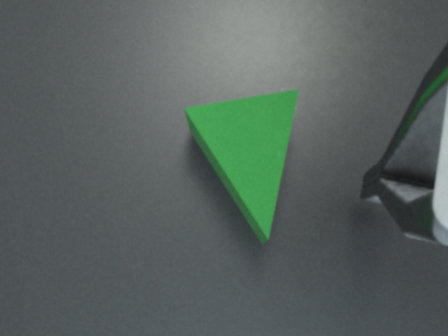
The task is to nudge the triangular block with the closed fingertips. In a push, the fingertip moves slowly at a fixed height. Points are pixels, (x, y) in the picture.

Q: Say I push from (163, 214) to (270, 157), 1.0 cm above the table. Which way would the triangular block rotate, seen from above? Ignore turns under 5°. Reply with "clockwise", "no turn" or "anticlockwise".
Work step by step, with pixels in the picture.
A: In the picture, it goes mostly right.
The center of mass is at (248, 153).
The push's line passes below the center of mass.
Pushing right, below the center of mass, turns it counterclockwise.
Answer: anticlockwise
